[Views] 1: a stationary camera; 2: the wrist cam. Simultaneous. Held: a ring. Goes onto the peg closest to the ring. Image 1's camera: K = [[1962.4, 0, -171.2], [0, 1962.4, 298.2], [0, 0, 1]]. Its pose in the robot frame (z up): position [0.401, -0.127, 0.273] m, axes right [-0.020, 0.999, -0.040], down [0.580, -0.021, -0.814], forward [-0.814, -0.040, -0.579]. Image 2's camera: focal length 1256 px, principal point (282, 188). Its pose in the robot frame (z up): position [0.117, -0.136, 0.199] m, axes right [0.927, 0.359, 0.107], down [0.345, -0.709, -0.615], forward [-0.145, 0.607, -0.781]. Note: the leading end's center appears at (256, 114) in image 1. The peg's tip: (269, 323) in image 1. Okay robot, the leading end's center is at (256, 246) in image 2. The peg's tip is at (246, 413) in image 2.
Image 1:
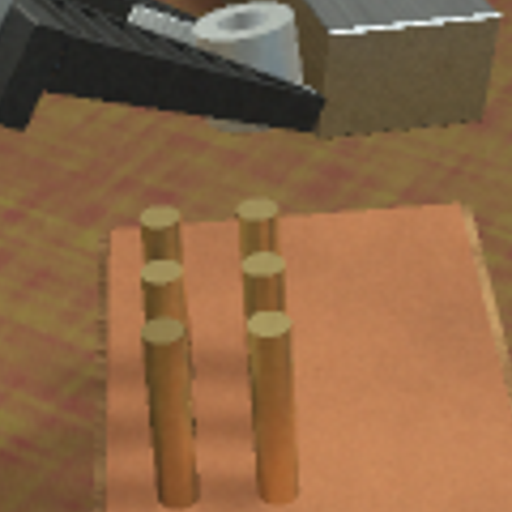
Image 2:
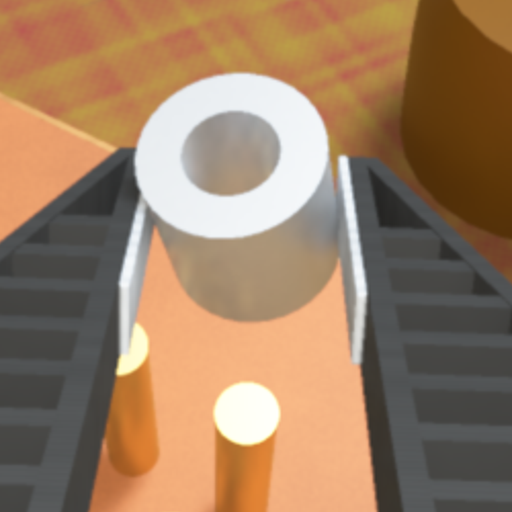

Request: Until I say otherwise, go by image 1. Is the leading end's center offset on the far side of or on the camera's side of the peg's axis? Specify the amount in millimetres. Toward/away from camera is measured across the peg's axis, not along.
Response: 0.0 mm
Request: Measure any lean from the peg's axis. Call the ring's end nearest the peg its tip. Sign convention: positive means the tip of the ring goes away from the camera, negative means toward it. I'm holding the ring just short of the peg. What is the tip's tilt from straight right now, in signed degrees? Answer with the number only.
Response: -8
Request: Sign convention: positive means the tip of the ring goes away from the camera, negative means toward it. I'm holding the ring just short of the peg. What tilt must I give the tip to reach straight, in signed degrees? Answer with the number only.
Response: 8
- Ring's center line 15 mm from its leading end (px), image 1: (244, 35)
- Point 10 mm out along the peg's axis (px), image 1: (266, 280)
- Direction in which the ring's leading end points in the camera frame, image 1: [0.23, 0.88, 0.43]
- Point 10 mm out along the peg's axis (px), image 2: (248, 383)
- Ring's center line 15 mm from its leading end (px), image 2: (235, 168)
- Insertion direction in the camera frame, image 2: [-0.05, 0.52, 0.85]
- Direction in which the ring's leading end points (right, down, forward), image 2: [0.11, 0.51, 0.85]
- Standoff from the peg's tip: 46.0 mm
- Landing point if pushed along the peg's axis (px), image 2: (246, 413)
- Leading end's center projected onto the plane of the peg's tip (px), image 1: (268, 323)
